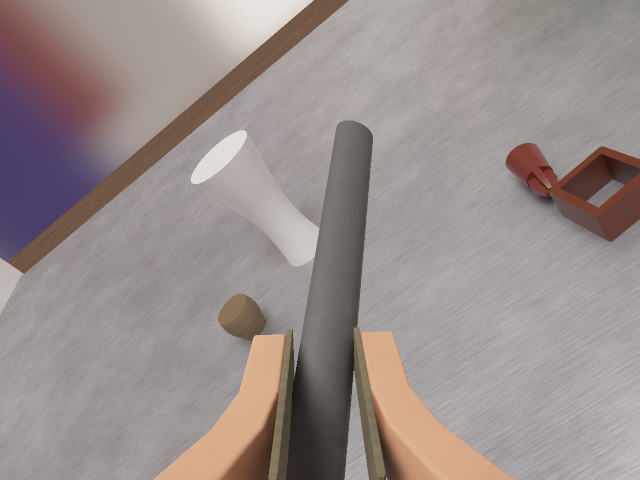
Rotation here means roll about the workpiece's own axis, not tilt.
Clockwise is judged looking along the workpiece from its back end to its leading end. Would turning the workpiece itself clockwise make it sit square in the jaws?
no
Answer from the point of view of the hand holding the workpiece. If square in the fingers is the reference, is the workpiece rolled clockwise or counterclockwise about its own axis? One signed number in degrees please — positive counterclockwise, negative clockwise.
-31.4
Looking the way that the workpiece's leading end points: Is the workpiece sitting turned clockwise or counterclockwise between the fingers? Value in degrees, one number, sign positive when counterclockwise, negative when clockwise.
-31.4
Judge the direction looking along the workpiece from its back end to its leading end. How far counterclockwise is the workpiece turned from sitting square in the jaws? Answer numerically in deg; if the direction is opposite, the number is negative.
-31.4
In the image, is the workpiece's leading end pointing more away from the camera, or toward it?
away
